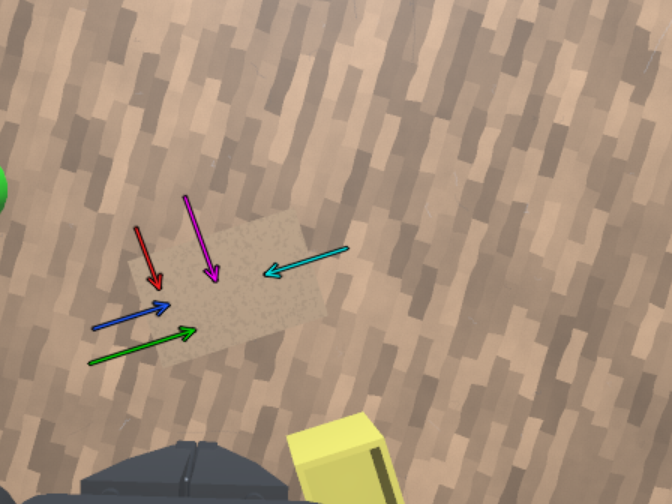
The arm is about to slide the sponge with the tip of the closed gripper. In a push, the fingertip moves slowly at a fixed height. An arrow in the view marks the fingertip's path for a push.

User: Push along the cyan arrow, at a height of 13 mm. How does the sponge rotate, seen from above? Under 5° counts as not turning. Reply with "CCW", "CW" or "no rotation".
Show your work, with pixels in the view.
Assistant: The push goes from (347, 248) to (266, 274).
In the view, it goes mostly left.
The center of mass is at (228, 286).
The push's line passes through the center of mass.
Pushing left, through the center of mass, slides it with almost no turn.
Answer: no rotation
